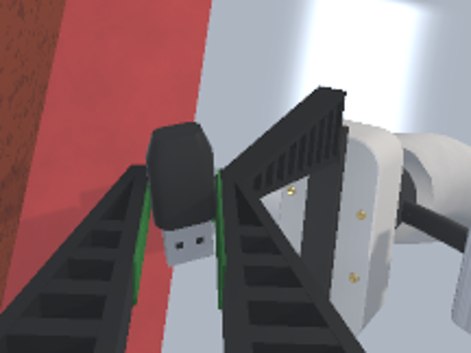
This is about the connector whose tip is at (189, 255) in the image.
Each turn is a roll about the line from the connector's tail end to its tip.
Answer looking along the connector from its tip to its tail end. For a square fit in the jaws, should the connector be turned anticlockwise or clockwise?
anticlockwise
